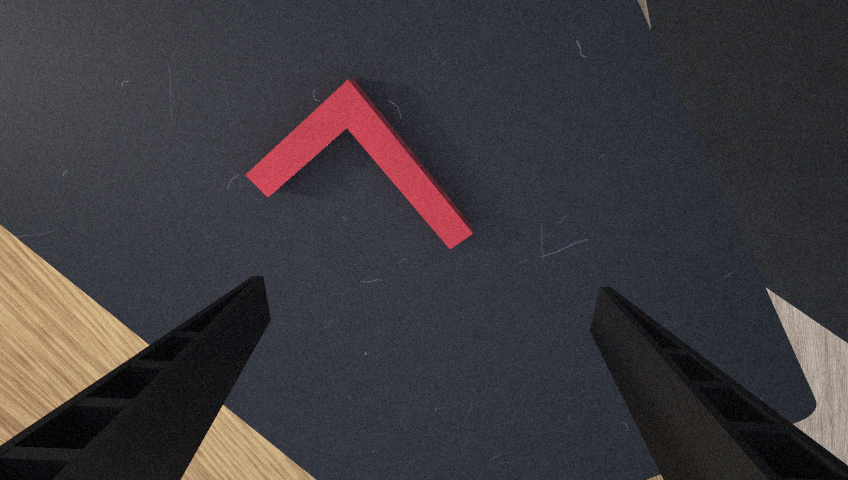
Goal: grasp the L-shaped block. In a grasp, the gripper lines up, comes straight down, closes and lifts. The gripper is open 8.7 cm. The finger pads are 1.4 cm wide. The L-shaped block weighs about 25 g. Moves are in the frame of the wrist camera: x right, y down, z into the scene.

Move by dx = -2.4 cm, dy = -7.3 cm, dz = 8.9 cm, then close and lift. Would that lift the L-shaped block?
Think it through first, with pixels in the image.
Open fingertips: [290, 124] and [467, 128]
Their height above the table: 0.4 cm
Way in: a finger hits the L-shaped block at [286, 136].
Answer: No.

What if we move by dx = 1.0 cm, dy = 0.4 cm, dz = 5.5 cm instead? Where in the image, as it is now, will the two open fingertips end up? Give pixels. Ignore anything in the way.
[345, 288] and [559, 295]

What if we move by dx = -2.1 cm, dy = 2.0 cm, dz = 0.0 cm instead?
[189, 372] and [515, 384]

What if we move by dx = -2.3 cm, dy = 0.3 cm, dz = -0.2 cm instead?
[176, 312] and [508, 323]

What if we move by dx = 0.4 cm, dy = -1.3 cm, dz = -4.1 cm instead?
[190, 254] and [734, 270]

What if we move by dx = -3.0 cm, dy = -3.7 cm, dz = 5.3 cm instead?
[246, 186] and [462, 192]

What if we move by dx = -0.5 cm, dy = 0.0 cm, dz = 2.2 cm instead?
[278, 288] and [548, 297]

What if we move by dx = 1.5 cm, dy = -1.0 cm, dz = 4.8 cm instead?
[355, 253] and [579, 260]

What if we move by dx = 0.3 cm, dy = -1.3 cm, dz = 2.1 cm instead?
[303, 248] and [575, 256]
